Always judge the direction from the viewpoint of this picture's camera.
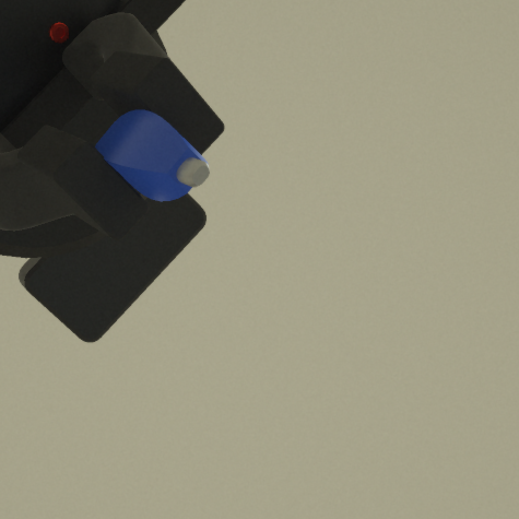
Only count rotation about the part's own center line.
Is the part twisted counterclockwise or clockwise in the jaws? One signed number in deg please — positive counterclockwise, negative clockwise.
4
